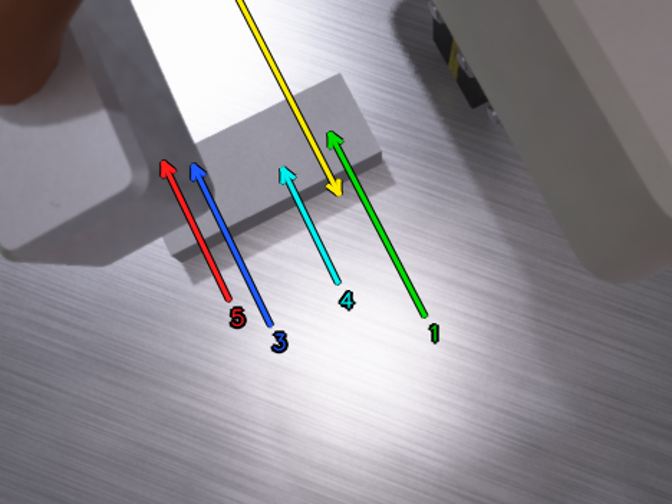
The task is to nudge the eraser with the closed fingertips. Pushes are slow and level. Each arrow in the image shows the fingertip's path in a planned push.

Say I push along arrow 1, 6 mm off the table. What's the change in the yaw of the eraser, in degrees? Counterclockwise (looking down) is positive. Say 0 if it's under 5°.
40

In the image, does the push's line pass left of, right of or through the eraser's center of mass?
Right of it

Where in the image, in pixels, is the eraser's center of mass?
[260, 168]

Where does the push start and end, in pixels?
From [424, 315] to [330, 133]
